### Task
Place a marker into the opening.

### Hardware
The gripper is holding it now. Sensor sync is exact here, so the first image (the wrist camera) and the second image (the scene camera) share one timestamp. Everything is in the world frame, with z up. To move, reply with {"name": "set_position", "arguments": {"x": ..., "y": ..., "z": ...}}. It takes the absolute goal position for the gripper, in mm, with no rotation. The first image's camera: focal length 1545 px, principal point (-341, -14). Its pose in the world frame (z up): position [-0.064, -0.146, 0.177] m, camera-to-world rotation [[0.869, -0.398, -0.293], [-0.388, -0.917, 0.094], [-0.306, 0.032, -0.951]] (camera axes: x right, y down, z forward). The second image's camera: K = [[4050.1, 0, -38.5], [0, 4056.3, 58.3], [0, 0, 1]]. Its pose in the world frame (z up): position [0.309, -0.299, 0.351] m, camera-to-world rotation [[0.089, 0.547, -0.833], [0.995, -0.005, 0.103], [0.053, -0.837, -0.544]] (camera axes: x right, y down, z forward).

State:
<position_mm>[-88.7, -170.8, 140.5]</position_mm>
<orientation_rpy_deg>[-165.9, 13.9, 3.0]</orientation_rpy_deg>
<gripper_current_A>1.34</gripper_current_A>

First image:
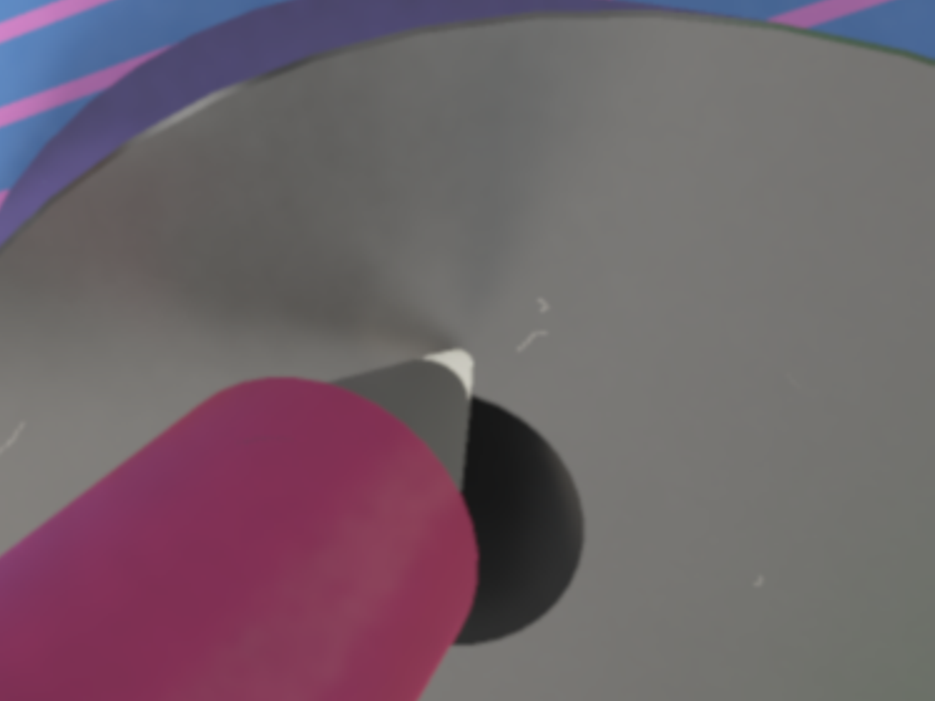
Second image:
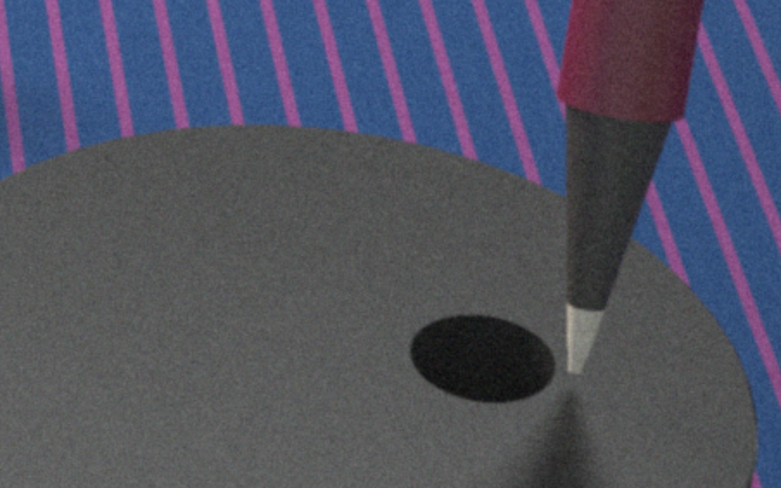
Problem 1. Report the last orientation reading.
[-165.9, 13.9, 3.0]
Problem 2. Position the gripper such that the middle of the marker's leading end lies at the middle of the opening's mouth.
{"name": "set_position", "arguments": {"x": -93.9, "y": -180.5, "z": 138.6}}
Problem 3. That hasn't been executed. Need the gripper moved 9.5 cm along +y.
{"name": "set_position", "arguments": {"x": -88.7, "y": -75.8, "z": 140.5}}
